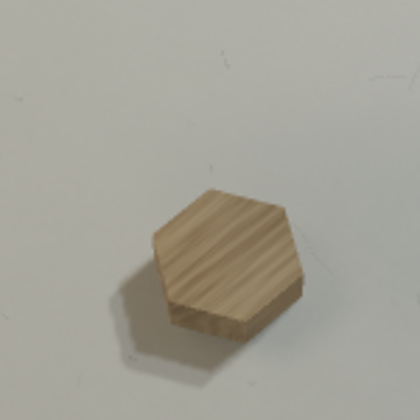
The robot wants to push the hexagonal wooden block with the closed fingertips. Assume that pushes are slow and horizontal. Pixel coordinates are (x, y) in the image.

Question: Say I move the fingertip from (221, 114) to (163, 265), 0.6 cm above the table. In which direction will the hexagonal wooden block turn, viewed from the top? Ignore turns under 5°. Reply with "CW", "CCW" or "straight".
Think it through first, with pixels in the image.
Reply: In the image, it goes mostly down.
The center of mass is at (227, 265).
The push's line passes left of the center of mass.
Pushing down, left of the center of mass, turns it counterclockwise.
Answer: CCW
